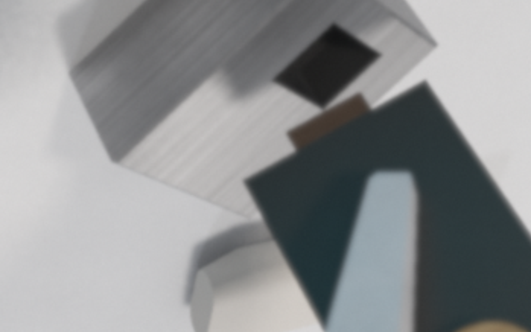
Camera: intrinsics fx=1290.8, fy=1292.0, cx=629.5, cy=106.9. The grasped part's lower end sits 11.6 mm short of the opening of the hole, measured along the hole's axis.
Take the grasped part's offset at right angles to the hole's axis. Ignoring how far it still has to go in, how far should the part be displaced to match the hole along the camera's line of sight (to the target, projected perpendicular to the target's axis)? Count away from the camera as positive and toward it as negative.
+3.1 mm
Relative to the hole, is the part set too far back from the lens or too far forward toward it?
Too far forward toward the lens, 3.1 mm.
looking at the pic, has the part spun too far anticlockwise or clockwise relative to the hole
clockwise
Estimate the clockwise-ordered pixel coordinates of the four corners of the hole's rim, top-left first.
(274, 80), (333, 24), (380, 55), (323, 108)
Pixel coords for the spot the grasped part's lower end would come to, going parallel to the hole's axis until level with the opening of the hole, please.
(293, 68)
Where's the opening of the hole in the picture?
(328, 67)
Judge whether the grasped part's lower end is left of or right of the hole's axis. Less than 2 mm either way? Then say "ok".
Left
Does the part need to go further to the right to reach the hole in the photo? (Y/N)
Y
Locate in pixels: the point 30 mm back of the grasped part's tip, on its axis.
(452, 327)
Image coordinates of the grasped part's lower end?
(334, 132)
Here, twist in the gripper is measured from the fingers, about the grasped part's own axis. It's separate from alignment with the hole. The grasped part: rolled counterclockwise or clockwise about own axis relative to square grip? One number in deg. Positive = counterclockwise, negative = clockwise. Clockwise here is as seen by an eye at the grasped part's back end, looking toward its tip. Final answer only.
6
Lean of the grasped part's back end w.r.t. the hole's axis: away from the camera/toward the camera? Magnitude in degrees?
0°
